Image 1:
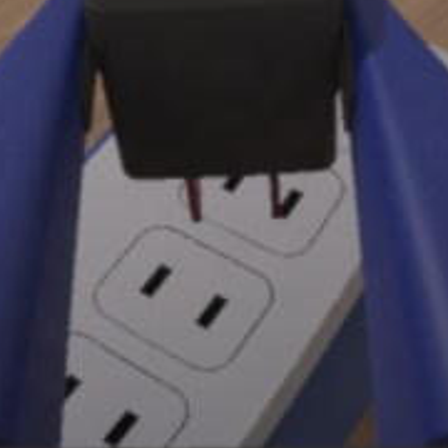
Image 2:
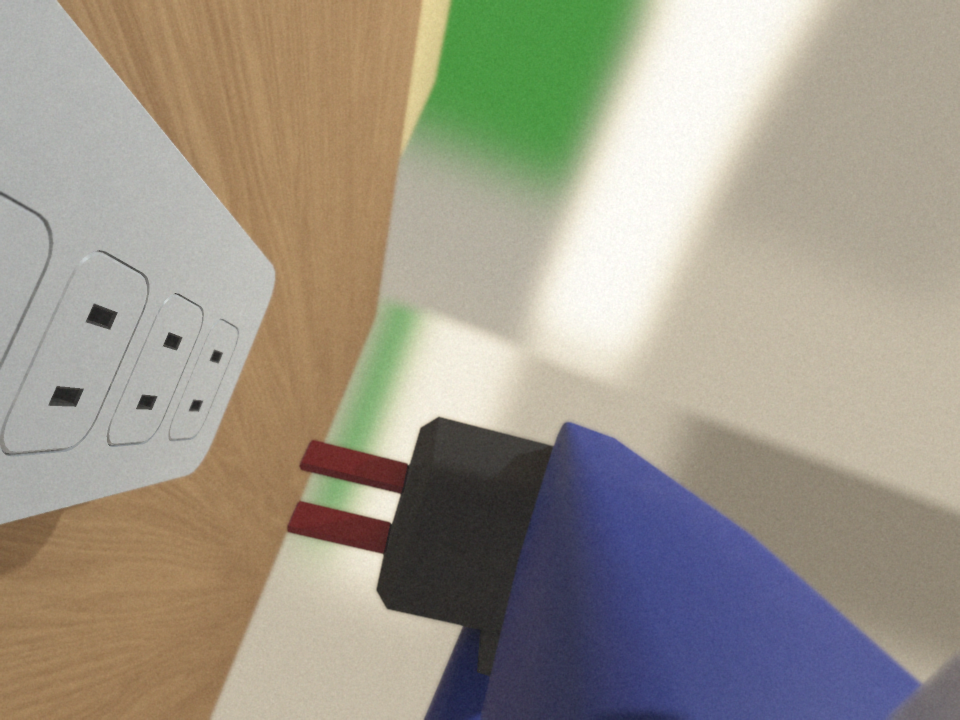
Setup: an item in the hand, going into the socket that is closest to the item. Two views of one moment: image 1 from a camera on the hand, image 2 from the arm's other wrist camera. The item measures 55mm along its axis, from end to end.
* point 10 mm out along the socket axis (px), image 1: (181, 273)
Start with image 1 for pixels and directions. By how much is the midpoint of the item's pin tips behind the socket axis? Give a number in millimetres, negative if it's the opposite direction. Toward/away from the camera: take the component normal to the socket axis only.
-0.9
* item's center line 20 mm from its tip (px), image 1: (228, 130)
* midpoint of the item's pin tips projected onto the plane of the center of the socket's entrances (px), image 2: (76, 410)
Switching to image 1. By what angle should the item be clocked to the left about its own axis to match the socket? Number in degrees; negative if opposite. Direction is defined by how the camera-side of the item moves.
32
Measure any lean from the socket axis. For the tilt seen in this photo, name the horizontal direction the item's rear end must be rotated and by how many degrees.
Right, 4°
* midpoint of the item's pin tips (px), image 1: (236, 206)
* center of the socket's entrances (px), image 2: (84, 356)
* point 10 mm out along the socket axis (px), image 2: (150, 379)
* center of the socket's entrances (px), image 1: (183, 296)
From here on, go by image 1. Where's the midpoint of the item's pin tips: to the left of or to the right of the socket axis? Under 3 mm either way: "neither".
right
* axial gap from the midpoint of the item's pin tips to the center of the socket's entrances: 35.5 mm
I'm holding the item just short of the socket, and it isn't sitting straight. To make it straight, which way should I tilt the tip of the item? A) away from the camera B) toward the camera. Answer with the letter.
A
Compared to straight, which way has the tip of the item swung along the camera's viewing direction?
Toward the camera
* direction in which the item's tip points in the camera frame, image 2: [-0.96, -0.26, -0.11]
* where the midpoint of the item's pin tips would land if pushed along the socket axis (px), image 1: (234, 298)
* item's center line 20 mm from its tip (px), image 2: (419, 514)
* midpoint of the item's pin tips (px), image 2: (297, 485)
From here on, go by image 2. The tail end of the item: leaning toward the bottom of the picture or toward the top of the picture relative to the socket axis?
up
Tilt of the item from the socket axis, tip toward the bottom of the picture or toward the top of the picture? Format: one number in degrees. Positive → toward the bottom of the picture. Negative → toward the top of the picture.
5
